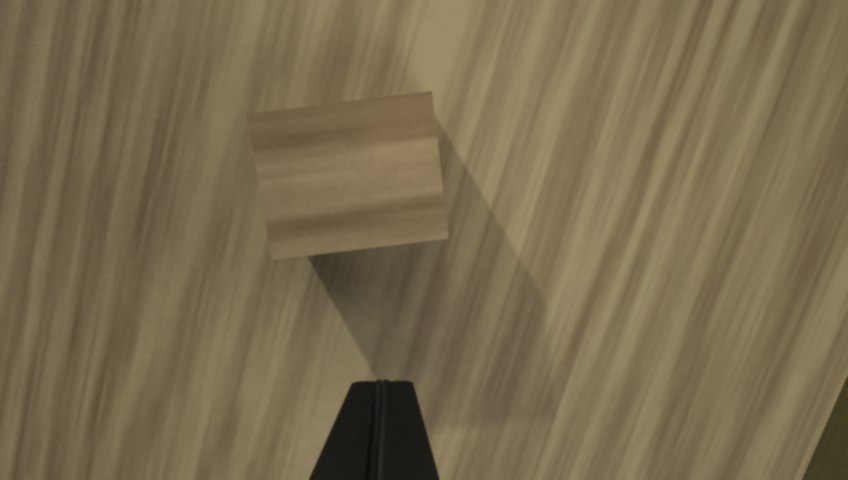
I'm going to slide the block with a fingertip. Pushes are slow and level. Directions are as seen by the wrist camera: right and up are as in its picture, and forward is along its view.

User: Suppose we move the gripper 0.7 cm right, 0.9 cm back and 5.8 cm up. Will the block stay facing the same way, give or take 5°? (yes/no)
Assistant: no
